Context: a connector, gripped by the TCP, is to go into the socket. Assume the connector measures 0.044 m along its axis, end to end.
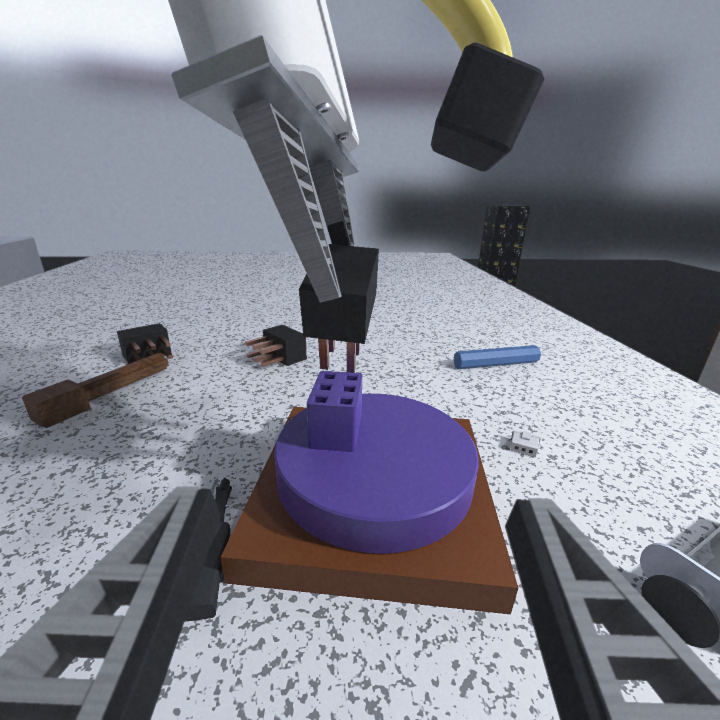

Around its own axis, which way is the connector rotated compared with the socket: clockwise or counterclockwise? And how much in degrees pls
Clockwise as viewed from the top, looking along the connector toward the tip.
clockwise, 3.0 deg
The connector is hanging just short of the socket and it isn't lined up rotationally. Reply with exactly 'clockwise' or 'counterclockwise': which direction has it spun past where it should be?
clockwise
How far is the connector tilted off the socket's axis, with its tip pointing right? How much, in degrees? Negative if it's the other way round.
0.9
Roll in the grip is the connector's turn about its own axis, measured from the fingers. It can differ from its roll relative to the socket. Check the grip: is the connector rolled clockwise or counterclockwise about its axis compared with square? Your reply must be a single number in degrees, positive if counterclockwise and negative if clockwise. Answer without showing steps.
0.9
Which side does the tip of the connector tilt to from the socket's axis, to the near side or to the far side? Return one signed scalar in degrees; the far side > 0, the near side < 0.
18.0
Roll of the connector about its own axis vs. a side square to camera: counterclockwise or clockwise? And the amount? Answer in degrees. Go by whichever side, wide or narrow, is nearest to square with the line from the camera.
clockwise, 11.2 deg
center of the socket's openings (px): (336, 387)
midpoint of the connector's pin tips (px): (342, 351)
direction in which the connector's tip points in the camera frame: [-0.02, 0.74, 0.68]
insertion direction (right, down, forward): [-0.02, 0.91, 0.41]
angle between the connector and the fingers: 32.5 deg
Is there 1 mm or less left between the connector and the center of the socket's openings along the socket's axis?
no
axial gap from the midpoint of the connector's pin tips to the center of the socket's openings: 20.4 mm
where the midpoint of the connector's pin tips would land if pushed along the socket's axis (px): (342, 389)
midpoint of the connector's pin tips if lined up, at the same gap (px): (336, 349)
